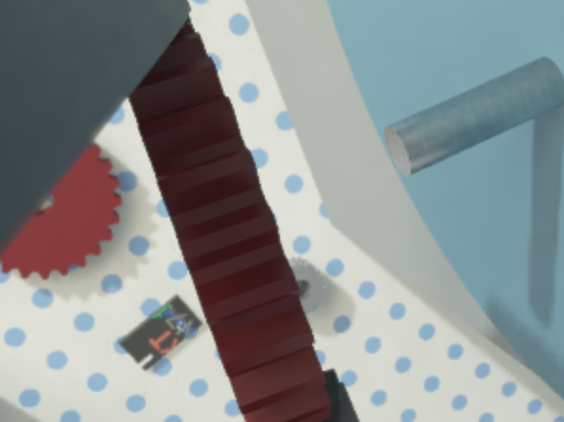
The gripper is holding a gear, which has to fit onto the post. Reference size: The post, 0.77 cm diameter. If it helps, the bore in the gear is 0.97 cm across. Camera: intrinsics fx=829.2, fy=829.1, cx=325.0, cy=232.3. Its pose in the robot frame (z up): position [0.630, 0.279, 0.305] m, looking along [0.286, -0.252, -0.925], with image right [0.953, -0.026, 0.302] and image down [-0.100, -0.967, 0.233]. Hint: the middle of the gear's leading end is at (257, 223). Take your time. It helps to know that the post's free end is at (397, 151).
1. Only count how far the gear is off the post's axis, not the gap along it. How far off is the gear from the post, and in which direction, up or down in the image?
1 mm down

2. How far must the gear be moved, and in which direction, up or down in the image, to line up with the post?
1 mm up

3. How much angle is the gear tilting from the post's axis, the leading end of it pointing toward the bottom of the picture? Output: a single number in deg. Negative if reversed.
5

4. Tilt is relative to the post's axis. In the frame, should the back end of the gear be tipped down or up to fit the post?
down

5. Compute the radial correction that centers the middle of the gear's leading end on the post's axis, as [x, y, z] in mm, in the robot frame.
[-0.4, 1.0, 0.0]

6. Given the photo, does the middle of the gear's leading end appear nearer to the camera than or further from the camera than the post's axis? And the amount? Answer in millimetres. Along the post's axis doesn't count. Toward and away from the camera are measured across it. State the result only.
0 mm

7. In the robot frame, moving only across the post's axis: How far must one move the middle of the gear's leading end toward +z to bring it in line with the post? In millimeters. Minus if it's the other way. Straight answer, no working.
0

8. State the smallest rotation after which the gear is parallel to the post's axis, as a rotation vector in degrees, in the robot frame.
[-1, 4, 4]

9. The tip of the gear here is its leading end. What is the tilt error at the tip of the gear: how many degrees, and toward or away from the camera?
3° toward the camera

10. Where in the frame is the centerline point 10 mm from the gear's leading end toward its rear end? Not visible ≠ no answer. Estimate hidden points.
(187, 248)

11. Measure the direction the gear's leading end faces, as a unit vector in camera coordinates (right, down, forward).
[0.93, -0.33, 0.14]

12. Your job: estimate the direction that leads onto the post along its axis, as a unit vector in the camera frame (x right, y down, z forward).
[0.89, -0.42, 0.19]

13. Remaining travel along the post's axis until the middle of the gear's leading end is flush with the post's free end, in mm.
22 mm

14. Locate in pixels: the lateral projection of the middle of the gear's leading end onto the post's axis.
(254, 216)

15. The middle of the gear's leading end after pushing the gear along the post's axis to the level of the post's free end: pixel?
(399, 158)
